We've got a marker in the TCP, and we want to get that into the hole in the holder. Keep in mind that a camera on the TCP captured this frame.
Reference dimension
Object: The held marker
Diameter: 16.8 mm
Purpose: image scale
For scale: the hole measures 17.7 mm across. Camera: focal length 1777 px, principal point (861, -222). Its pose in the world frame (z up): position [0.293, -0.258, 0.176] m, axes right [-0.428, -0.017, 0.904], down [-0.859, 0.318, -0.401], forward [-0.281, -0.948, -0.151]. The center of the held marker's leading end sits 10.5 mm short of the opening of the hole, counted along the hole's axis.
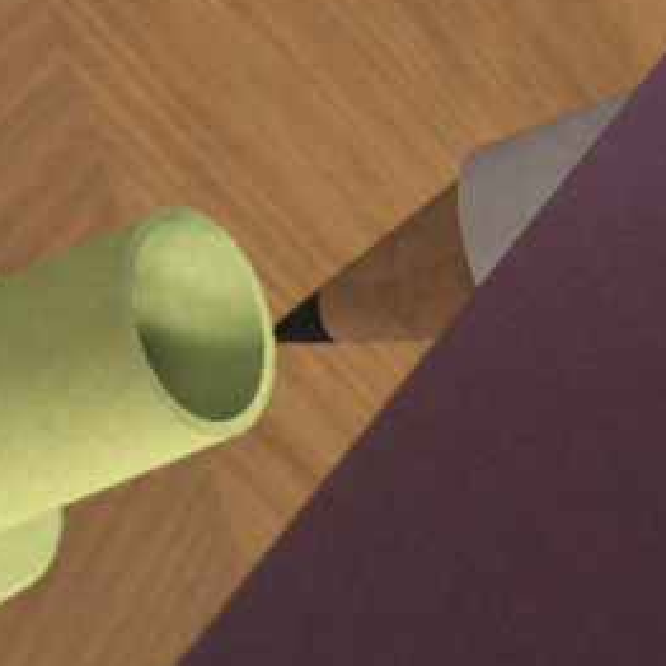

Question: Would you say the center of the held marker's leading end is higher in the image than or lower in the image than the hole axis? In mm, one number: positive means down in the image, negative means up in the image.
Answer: 4
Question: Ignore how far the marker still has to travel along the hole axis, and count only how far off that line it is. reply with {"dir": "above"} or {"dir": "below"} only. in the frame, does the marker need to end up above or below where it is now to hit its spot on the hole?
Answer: {"dir": "above"}
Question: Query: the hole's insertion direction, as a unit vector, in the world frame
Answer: [0.00, 0.00, -1.00]
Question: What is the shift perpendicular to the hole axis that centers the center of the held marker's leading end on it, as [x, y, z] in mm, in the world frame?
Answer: [0.4, -7.6, 0.0]
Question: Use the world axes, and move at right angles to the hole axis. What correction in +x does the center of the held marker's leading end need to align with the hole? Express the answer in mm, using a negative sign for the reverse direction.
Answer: 0
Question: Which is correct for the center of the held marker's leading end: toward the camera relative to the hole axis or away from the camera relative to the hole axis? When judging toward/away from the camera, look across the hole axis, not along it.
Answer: Toward
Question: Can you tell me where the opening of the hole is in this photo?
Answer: (201, 319)
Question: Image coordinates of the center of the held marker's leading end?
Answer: (278, 333)
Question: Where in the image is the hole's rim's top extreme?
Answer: (168, 222)
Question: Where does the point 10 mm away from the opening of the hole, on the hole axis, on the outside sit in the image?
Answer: (300, 277)
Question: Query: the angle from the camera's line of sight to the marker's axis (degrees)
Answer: 61°
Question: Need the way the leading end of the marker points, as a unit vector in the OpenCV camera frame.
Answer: [-0.92, 0.37, 0.12]
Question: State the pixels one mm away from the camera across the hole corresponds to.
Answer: 7.0
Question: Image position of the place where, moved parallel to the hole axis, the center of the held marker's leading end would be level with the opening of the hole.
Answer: (169, 378)
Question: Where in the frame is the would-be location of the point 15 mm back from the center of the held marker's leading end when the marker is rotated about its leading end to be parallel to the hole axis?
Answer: (438, 267)
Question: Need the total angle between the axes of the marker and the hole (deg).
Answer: 3°
